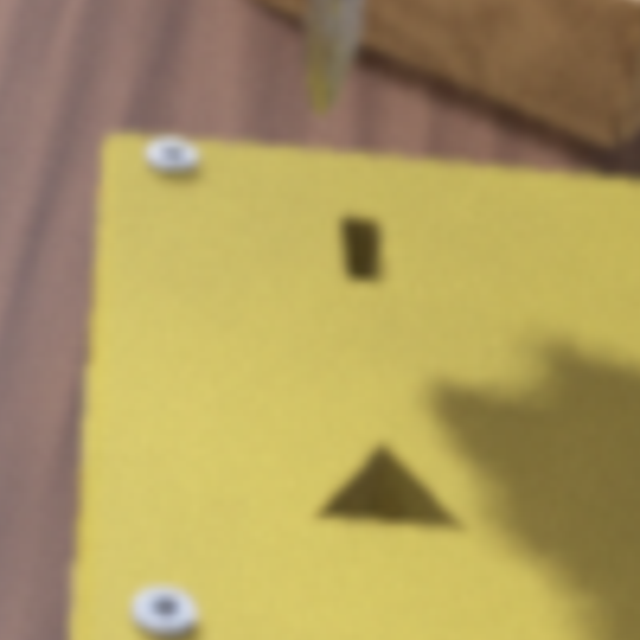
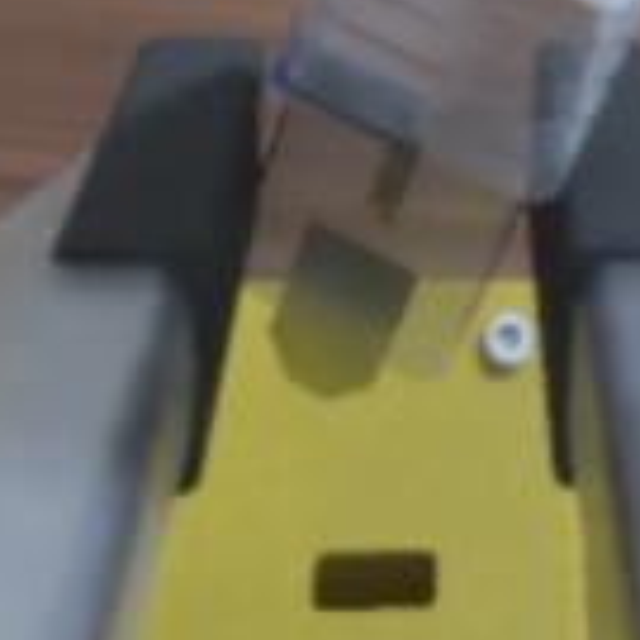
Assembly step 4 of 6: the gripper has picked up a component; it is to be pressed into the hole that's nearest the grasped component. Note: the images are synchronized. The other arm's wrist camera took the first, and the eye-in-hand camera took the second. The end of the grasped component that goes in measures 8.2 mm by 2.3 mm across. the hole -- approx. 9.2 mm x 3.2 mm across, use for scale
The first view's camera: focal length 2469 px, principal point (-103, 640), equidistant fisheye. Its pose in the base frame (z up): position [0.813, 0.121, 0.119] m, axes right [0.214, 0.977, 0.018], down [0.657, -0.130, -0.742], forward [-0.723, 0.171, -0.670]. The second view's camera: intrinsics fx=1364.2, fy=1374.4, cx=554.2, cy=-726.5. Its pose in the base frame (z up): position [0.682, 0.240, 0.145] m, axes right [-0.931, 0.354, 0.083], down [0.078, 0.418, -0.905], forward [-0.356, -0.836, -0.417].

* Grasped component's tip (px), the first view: (325, 108)
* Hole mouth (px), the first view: (364, 248)
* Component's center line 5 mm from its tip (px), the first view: (331, 41)
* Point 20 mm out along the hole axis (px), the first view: (397, 20)
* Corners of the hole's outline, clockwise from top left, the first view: (340, 215), (381, 219), (388, 283), (346, 279)
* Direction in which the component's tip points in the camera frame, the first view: [-0.03, 0.87, 0.49]
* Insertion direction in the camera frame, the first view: [-0.02, 0.74, 0.67]
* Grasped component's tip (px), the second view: (309, 383)
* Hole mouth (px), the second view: (373, 580)
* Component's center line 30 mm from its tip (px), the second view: (419, 112)
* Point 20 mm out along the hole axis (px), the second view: (382, 427)
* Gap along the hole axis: 0.015 m
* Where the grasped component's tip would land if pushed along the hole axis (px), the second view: (308, 496)
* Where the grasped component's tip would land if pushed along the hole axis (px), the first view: (302, 281)
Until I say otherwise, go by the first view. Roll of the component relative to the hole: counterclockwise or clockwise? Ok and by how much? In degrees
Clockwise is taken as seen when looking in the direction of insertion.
Clockwise, 19°
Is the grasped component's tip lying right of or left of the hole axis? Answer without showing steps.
Left
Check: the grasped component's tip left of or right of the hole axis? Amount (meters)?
Left, 0.004 m
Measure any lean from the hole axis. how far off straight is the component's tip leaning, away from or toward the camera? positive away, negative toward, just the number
-13°
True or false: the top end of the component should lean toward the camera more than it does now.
True
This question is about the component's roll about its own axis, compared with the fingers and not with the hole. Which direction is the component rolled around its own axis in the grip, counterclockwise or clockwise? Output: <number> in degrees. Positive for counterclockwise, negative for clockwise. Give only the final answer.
-19
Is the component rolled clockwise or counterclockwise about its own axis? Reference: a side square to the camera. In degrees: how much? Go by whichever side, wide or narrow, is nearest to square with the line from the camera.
Clockwise, 13°
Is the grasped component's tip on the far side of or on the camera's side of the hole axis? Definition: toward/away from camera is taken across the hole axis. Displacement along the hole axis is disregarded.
Camera's side
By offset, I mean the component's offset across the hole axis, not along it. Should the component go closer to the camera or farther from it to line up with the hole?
Farther
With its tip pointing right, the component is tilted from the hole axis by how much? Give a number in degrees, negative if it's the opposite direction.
2
